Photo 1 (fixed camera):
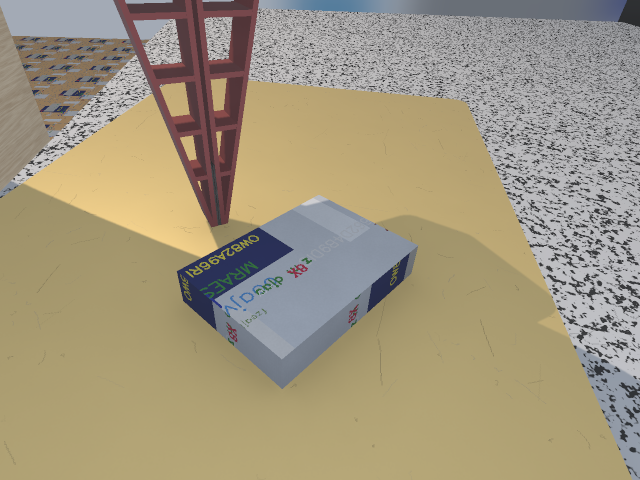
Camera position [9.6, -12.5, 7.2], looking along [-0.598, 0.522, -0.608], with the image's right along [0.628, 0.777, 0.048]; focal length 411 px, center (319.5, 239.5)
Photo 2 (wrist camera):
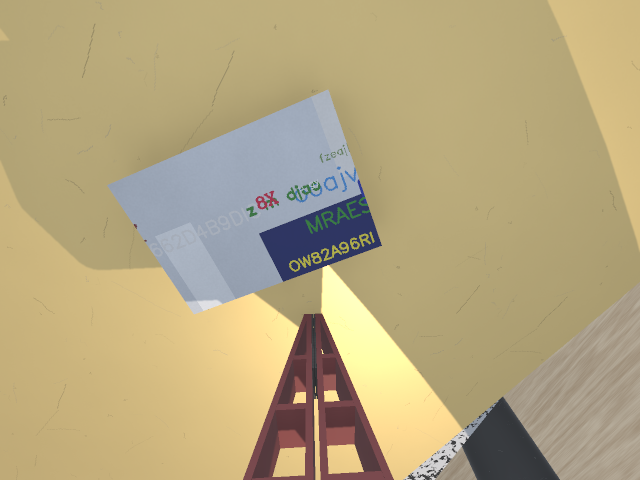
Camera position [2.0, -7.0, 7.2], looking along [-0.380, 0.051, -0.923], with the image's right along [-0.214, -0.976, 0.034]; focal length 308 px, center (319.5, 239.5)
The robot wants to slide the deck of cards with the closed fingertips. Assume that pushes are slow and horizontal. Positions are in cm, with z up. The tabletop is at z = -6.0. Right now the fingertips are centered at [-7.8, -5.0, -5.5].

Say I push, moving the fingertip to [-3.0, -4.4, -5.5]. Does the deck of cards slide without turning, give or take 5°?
Yes

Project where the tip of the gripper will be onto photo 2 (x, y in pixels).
[277, 244]
